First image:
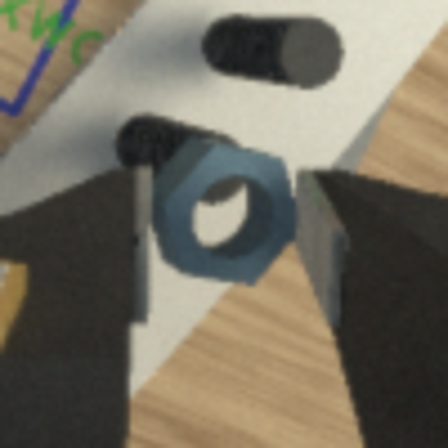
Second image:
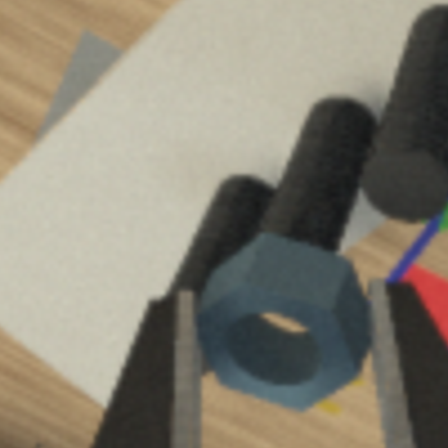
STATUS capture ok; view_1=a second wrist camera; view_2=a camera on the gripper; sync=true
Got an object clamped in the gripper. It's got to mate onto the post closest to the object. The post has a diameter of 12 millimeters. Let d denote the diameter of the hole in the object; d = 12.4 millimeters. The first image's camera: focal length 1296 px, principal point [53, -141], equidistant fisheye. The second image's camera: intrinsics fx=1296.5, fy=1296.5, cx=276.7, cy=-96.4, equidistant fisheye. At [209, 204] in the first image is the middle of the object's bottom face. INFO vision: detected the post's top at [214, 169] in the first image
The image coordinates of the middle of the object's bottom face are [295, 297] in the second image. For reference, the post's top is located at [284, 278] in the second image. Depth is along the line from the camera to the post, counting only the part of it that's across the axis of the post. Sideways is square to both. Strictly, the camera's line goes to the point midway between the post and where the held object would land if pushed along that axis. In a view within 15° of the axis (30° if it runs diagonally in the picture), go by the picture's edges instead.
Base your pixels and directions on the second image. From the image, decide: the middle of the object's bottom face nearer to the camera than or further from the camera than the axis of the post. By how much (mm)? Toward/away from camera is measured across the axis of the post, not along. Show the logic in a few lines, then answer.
The second image: leading end at [295, 297], post at [284, 278]
The first image: leading end at [209, 204], post at [214, 169]
Let g be the gap along the axis, d the offset away from the second image's camera, and s the offset to the right in the second image
s ≈ 2.2 mm
In the second image it looks 1.7 mm out along the axis: 0.71 g + 0.71 d - 0.01 s = 1.7
In the first image it looks 5.3 mm across the axis (down is positive): -1.0 d + 0.05 s = 5.3
Solving: g = 7.6 mm, d = -5.2 mm
So: 5.2 mm nearer
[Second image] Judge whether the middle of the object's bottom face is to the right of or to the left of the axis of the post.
right
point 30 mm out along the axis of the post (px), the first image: [292, 196]
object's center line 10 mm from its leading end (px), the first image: [234, 216]
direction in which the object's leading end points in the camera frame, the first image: [-0.25, 0.08, 0.97]
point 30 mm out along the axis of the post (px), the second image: [220, 441]
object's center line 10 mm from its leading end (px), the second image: [273, 349]
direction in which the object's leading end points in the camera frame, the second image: [0.27, -0.41, 0.87]
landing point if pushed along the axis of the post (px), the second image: [309, 258]
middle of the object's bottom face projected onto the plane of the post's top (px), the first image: [192, 197]
